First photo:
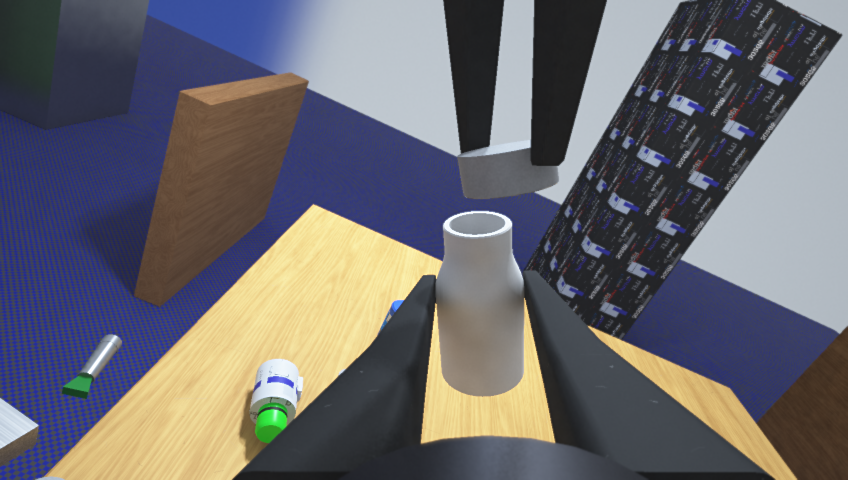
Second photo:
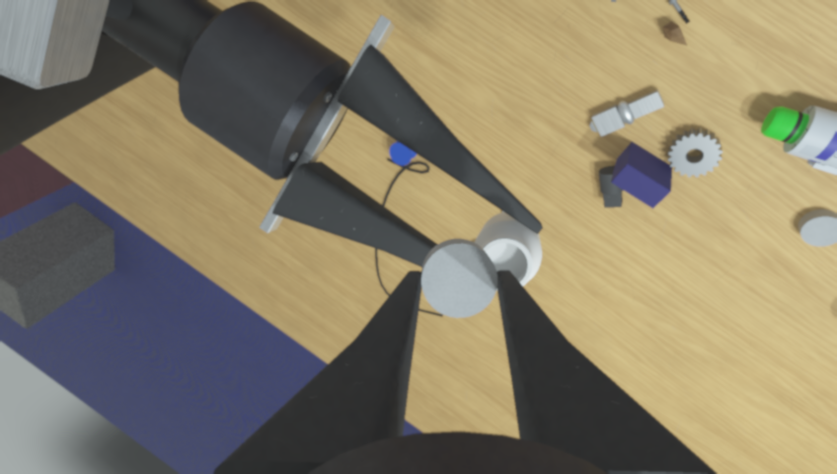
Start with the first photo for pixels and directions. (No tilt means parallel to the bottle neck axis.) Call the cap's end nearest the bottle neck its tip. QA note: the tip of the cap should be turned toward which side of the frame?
Left
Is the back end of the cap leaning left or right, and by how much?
Left, 7°
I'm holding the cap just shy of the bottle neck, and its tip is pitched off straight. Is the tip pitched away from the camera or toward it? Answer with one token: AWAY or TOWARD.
TOWARD
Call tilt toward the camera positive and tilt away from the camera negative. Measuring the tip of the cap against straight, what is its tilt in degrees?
+9°
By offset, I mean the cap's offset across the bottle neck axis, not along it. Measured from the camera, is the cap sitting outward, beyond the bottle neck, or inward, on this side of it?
Inward
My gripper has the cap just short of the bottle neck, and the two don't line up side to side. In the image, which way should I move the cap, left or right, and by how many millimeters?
Left, 12 mm
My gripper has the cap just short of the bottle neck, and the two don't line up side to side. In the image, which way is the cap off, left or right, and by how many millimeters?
Right, 12 mm
